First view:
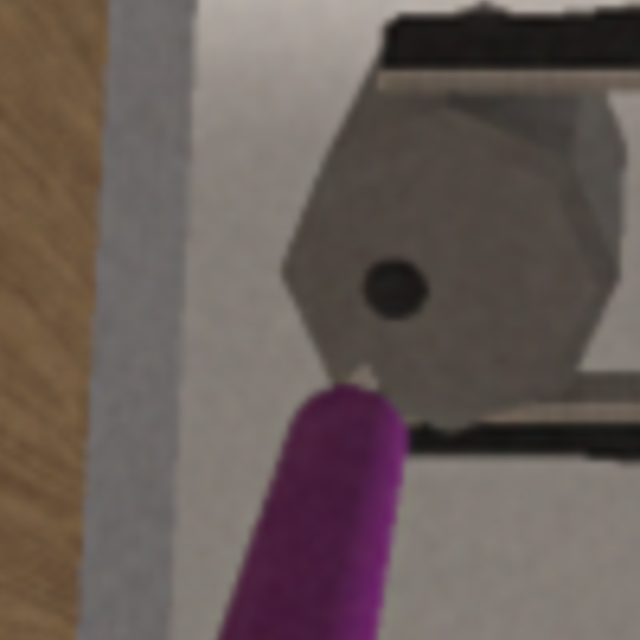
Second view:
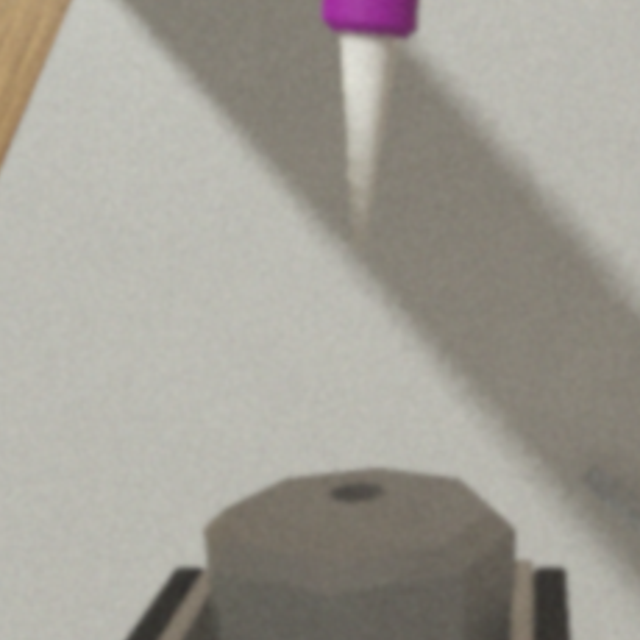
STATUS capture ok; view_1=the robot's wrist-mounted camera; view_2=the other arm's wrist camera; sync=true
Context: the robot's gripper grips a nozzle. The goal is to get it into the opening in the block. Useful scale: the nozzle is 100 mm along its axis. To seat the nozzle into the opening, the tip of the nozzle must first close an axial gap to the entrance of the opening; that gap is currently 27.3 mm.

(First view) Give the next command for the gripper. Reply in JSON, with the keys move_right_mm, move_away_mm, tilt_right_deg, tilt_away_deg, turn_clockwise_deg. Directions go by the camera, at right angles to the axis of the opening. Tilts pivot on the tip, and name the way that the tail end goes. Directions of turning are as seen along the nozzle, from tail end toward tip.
{"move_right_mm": 0.3, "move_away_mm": 1.4, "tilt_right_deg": -1, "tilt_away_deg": 6, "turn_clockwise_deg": 0}
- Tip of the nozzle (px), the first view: (364, 371)
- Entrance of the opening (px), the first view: (395, 289)
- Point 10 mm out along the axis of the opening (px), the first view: (384, 322)
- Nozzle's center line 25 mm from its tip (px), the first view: (344, 451)
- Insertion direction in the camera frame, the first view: [0.03, -0.35, 0.93]
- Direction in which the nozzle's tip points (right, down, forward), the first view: [-0.03, -0.26, 0.97]
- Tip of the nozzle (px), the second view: (359, 249)
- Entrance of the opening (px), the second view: (357, 492)
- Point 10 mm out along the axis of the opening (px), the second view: (353, 406)
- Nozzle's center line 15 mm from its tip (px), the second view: (366, 102)
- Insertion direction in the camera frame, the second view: [0.00, 0.96, 0.26]
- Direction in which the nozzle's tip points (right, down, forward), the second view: [-0.10, 0.94, 0.31]
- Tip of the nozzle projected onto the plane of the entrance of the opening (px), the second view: (370, 492)
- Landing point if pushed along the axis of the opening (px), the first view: (397, 275)
